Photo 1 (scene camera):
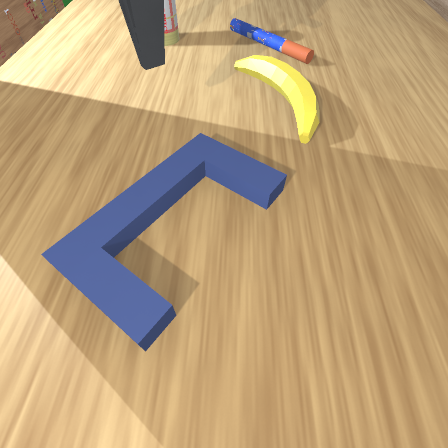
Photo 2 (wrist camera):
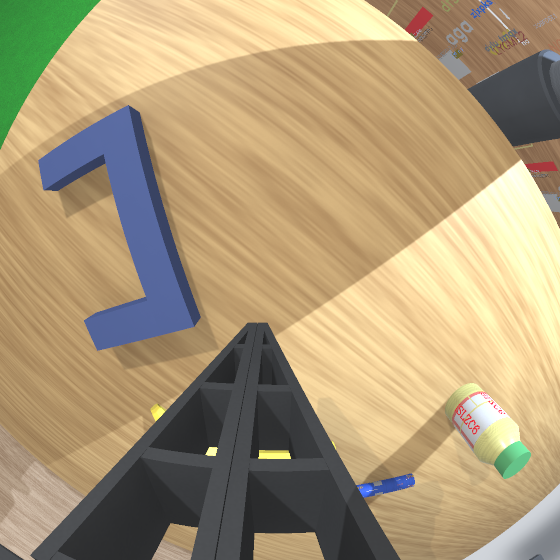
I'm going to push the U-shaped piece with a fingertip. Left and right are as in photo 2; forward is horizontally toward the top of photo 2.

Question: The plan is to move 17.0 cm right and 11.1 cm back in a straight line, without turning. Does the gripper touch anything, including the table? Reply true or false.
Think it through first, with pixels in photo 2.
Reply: Path of the gripper's tip: (257, 339) to (480, 450)
Height above the table: 6.1 cm to 6.1 cm
After 19.1 cm, a finger hits the bottle at (480, 450).
Answer: true
